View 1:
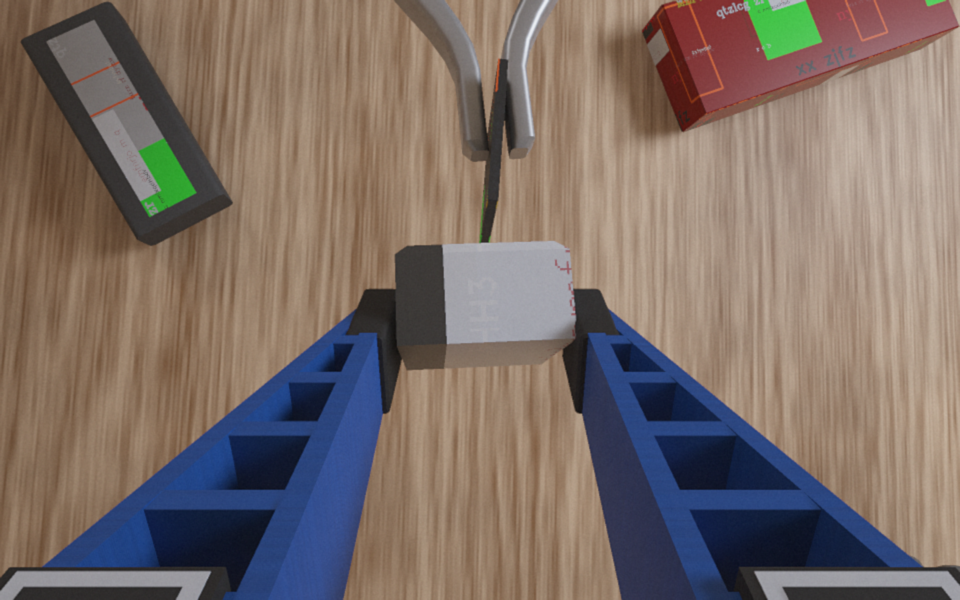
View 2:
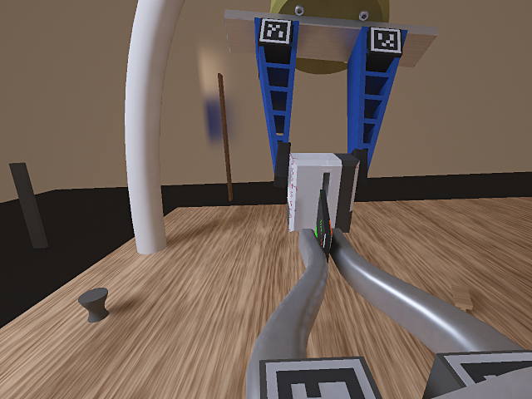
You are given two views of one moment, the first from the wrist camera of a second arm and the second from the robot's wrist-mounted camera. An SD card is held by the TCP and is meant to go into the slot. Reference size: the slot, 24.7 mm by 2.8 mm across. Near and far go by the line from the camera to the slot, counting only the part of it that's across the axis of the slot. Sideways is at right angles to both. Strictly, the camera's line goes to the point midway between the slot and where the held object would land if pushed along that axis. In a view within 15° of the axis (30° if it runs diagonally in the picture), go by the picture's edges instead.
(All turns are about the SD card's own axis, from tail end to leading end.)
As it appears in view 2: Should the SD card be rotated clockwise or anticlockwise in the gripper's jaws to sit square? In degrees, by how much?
1 degree clockwise
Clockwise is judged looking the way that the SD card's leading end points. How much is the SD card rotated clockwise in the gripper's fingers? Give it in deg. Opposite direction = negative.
-1
